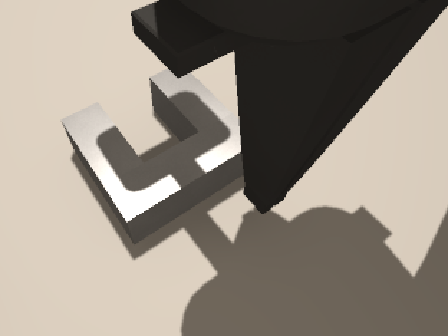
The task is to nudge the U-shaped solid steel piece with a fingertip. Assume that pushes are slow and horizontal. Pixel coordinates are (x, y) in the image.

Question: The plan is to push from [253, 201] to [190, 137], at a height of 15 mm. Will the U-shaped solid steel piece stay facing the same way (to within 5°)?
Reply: No.
